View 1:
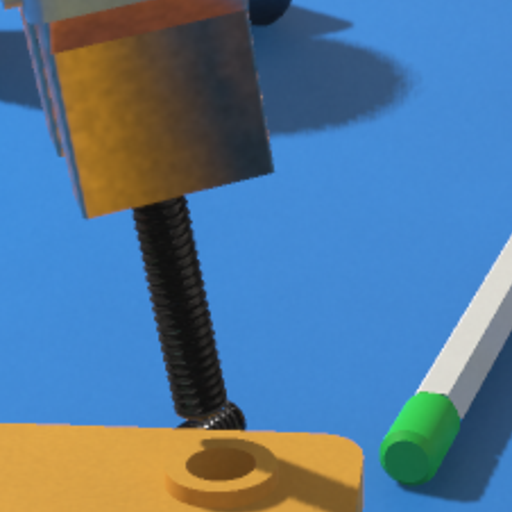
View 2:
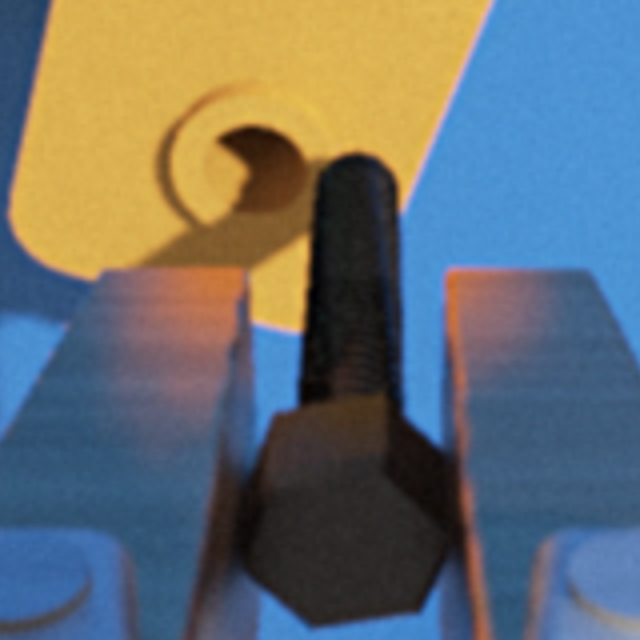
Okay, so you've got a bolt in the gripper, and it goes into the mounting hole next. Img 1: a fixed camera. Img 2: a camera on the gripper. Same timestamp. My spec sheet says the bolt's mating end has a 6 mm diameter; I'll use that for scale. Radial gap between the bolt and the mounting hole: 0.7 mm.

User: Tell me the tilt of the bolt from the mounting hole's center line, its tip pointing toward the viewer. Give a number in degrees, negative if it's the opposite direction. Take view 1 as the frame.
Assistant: -2

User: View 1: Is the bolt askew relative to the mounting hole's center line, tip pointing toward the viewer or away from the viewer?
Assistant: Away

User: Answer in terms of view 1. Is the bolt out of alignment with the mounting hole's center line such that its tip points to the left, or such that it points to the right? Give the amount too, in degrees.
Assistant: 9 deg right

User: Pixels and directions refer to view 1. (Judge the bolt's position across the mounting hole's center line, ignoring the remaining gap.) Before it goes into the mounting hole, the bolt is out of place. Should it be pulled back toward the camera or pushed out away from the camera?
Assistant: Pulled back

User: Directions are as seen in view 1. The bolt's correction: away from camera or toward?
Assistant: Toward the camera.

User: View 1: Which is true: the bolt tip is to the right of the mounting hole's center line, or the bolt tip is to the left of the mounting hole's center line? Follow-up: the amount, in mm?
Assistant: 2 mm left
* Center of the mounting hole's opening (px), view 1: [220, 464]
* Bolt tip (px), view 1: [201, 407]
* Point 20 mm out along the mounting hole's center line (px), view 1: [217, 290]
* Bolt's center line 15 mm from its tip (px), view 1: [175, 283]
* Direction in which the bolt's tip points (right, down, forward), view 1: [0.13, 0.89, 0.43]
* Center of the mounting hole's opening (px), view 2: [255, 170]
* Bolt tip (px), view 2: [356, 188]
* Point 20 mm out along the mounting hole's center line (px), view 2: [238, 346]
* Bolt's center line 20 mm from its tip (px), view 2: [352, 326]
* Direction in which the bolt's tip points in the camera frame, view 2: [-0.01, -0.54, 0.84]
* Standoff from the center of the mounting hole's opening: 3 mm
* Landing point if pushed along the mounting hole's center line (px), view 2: [356, 163]
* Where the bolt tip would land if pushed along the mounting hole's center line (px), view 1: [202, 433]

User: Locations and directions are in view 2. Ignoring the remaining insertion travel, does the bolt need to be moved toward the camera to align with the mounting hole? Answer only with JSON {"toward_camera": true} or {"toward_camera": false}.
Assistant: {"toward_camera": false}

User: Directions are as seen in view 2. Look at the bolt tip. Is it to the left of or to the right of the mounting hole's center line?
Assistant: Right

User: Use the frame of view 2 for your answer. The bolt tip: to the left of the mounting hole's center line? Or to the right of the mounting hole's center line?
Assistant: Right
